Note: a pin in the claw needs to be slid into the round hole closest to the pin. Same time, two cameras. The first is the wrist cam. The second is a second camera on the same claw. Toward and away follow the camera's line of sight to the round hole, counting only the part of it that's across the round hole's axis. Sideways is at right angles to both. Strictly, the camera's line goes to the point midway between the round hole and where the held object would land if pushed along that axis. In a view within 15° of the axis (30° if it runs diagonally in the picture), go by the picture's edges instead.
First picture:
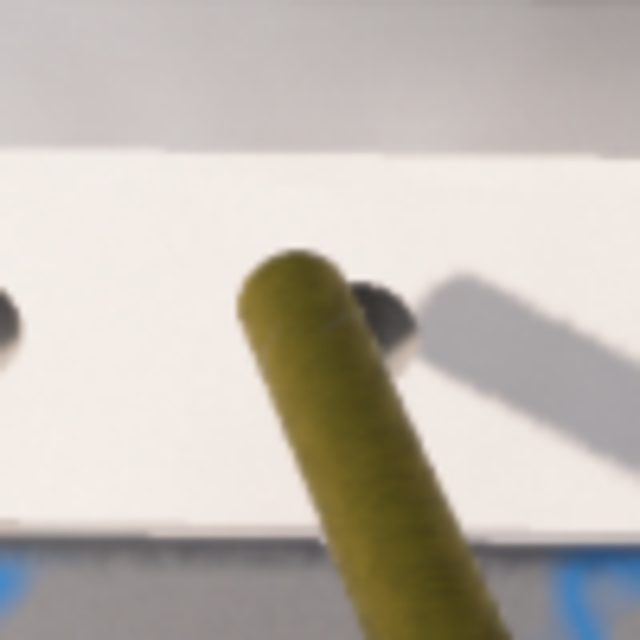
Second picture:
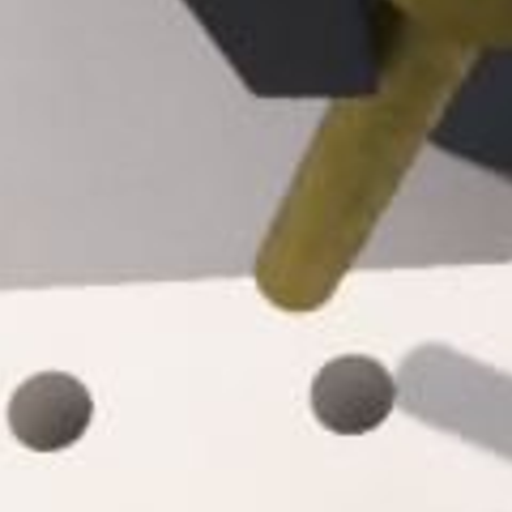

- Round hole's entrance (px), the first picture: (361, 336)
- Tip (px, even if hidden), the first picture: (291, 298)
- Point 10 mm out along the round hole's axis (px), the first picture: (339, 399)
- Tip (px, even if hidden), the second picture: (295, 273)
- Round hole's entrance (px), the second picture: (352, 394)
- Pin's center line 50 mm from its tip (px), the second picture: (434, 14)
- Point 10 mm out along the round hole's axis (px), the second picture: (330, 345)
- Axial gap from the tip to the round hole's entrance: 10 mm
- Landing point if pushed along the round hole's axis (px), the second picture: (318, 324)
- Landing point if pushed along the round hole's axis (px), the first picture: (316, 240)

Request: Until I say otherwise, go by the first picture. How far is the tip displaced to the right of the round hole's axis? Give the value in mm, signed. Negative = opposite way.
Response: -4

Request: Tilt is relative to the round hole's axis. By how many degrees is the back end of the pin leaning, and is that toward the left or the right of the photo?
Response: 19°, toward the right.

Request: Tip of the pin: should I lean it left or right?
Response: Right.

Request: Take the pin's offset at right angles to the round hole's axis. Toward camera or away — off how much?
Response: 4 mm toward the camera.

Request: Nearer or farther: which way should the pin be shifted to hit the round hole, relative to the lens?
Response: Farther
